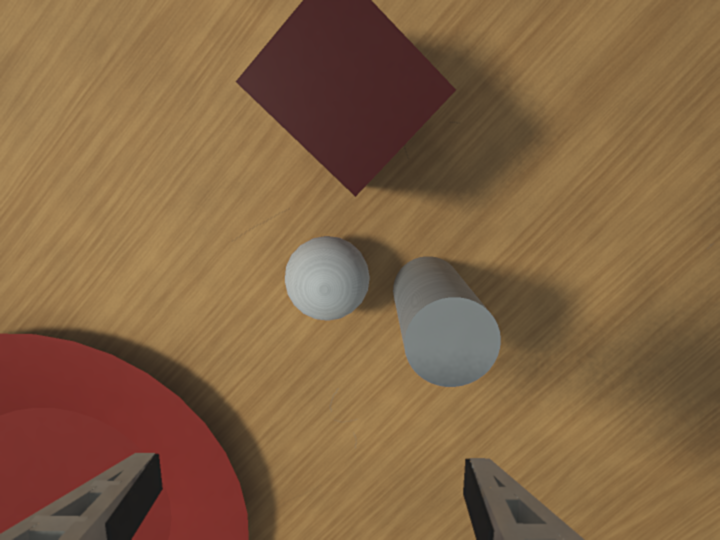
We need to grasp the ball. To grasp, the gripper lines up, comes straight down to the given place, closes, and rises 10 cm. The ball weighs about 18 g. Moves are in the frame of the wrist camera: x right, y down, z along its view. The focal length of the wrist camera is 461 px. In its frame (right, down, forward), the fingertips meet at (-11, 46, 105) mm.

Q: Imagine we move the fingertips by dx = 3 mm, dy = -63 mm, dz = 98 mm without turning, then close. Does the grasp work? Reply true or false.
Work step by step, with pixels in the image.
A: Open fingertips: (263, 231) and (419, 233)
Their height above the table: 22 mm
Way in: clear.
The fingers overlap it by 6 mm from their tips.
They only catch its edge, so the first finger pushes it aside.
Answer: false
